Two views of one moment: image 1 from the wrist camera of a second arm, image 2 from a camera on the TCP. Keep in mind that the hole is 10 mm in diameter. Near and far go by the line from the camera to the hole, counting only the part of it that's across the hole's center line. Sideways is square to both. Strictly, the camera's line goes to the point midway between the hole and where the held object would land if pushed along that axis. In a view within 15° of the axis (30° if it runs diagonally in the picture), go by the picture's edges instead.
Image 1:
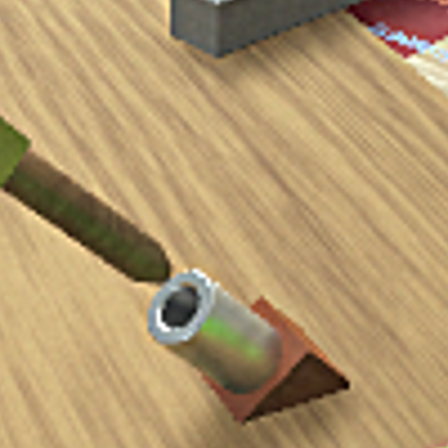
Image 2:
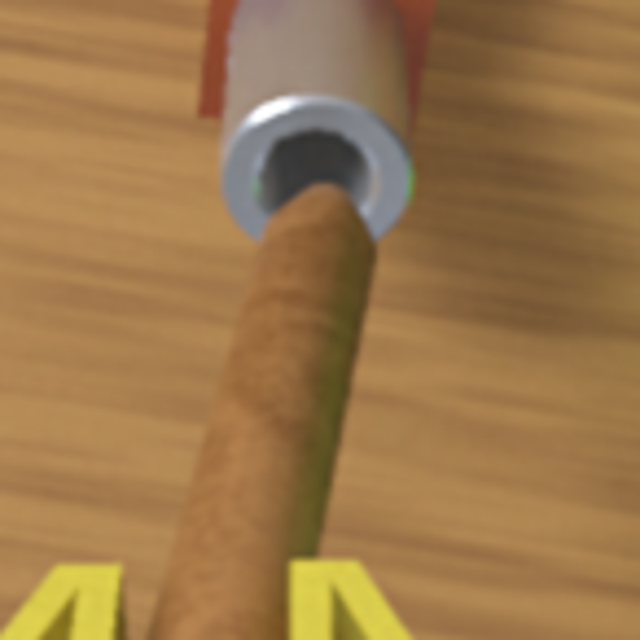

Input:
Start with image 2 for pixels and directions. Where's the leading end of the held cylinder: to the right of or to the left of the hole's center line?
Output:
Right
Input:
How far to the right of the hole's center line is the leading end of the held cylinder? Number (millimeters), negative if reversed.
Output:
1
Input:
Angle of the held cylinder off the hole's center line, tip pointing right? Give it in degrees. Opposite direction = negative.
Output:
8
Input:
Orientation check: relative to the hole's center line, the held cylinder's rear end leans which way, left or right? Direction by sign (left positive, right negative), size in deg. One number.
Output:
8
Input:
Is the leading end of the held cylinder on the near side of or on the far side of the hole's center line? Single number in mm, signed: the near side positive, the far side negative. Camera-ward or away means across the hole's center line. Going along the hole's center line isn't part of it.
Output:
4
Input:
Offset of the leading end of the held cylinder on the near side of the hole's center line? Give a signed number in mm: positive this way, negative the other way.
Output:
4
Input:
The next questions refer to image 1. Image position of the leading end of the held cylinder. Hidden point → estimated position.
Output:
x=164, y=274
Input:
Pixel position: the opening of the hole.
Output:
x=178, y=307
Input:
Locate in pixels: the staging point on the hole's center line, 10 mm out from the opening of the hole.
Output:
x=148, y=285
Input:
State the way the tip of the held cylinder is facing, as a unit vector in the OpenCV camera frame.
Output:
[0.72, 0.47, 0.51]
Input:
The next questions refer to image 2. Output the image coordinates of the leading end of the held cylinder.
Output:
x=328, y=209
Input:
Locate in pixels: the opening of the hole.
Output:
x=316, y=182
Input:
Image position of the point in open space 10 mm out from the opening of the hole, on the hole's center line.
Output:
x=315, y=249
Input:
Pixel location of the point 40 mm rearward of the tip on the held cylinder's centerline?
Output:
x=244, y=557
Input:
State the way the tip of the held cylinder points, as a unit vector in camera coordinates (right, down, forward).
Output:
[0.13, -0.47, 0.87]
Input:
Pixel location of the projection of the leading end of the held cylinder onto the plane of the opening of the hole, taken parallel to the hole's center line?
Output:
x=328, y=147
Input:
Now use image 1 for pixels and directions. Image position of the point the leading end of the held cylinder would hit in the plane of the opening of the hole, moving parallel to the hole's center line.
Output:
x=192, y=295
